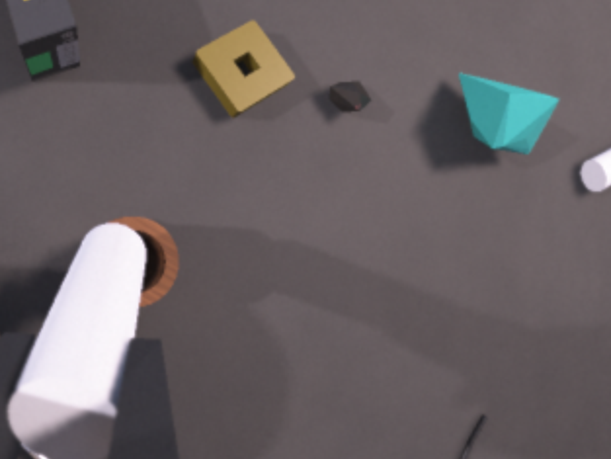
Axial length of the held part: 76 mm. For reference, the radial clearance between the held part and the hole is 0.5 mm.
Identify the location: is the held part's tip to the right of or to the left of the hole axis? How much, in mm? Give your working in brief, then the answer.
Tip at [113, 254], hole at [133, 262]
Gap along the axis ≈ 11.5 mm
Pushed straight in, it lands at [112, 254]
Its miss has a component of 21.5 px to the left
Scale that way ≈ 3.03 px/mm
Offset = 21.5 / 3.03 = 7.1 mm
Answer: Left, 7.1 mm
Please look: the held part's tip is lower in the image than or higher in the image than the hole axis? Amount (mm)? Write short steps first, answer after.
Tip at [113, 254], hole at [133, 262]
Gap along the axis ≈ 11.5 mm
Pushed straight in, it lands at [112, 254]
Its miss has a component of 7.4 px toward the top of the picture
Scale that way ≈ 3.04 px/mm
Offset = 7.4 / 3.04 = 2.4 mm
Answer: Higher, 2.4 mm
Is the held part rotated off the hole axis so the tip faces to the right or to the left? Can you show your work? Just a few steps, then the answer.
Tip at [113, 254]
50 mm back along its center line: [86, 343]
If it were straight, that would be at [117, 253]
The difference has a component of 32.5 px to the left
At about 4.74 px/mm, that's 32.5 / 4.74 = 6.9 mm
Its back end leans asin(6.9 / 50) = 8° that way, so its tip points to the right
Answer: Right
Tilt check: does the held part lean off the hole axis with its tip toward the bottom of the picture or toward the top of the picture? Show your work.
Tip at [113, 254]
50 mm back along its center line: [86, 343]
If it were straight, that would be at [117, 253]
The difference has a component of 91.1 px toward the bottom of the picture
At about 4.75 px/mm, that's 91.1 / 4.75 = 19.2 mm
Its back end leans asin(19.2 / 50) = 23° that way, so its tip points toward the top of the picture
Answer: Up
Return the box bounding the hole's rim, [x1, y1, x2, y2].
[102, 230, 165, 293]
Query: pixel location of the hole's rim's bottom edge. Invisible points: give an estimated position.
[134, 293]
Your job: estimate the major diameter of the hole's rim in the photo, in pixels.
64 px
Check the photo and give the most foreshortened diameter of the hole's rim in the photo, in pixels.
63 px
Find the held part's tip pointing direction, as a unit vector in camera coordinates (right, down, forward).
[-0.03, -0.41, 0.91]
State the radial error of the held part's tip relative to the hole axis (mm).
7.5 mm
